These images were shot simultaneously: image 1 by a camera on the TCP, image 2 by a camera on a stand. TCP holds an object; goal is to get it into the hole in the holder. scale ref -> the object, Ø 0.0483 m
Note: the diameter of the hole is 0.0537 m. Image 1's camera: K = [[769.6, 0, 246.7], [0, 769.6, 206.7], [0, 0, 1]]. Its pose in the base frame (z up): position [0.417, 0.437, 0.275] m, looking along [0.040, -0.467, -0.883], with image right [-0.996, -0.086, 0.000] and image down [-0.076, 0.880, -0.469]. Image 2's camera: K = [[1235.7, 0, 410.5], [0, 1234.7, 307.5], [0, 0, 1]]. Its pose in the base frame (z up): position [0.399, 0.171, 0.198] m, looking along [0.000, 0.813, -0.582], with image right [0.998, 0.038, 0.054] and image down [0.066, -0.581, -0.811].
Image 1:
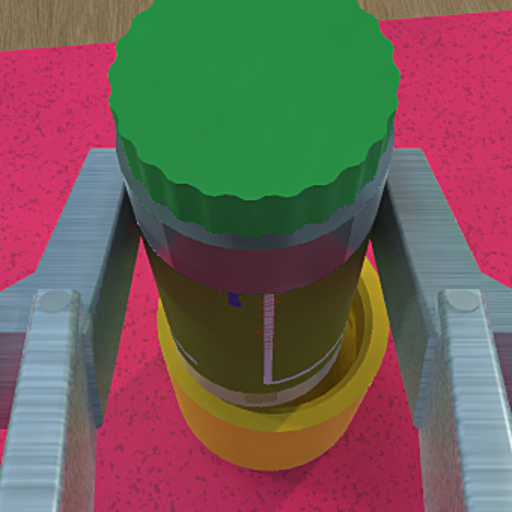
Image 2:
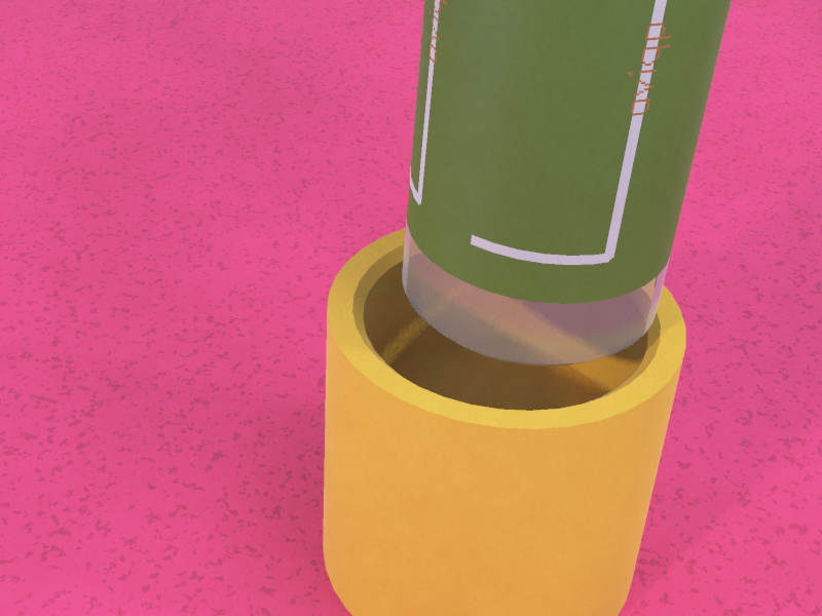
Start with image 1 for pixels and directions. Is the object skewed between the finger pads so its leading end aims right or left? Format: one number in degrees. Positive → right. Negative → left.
1

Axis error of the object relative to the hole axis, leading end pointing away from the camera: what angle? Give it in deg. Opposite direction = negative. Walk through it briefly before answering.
If it were straight, the object would be seen about 19° from end-on
It's seen about 20° from end-on
Its back end leans 20 - 19 = 1° farther from the camera, so its leading end points closer to the camera
=> -1

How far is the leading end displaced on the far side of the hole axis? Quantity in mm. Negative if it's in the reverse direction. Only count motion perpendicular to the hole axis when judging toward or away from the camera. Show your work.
Image 1: leading end at (257, 324), hole at (273, 313)
Image 2: leading end at (528, 291), hole at (506, 310)
Let g be the gap along the axis, d the offset away from image 1's camera, and s the offset to the right in image 1
s ≈ -4.2 mm
In image 1 it looks -3.3 mm out along the axis: 0.34 g + 0.94 d + 0.03 s = -3.3
In image 2 it looks 4.0 mm out along the axis: 0.82 g - 0.57 d - 0.06 s = 4.0
Solving: g = 1.8 mm, d = -4.0 mm
=> -4.0

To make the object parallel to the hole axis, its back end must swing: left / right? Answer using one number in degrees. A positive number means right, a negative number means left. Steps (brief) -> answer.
Leading end at (257, 324)
50 mm back along its center line: (256, 247)
If it were straight, that would be at (260, 250)
The difference has a component of 4.3 px left
At about 4.38 px/mm, that's 4.3 / 4.38 = 1.0 mm
Its back end leans asin(1.0 / 50) = 1° that way, so its leading end points right
=> 1

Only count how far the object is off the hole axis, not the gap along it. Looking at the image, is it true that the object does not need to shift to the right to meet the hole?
No

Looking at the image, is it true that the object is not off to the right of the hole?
Yes
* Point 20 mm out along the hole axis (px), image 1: (275, 287)
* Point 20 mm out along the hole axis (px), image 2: (517, 219)
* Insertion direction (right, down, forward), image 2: [-0.05, 0.81, 0.58]
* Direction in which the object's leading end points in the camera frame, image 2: [-0.07, 0.80, 0.59]
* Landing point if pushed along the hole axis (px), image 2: (527, 299)
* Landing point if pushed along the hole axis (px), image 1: (257, 326)
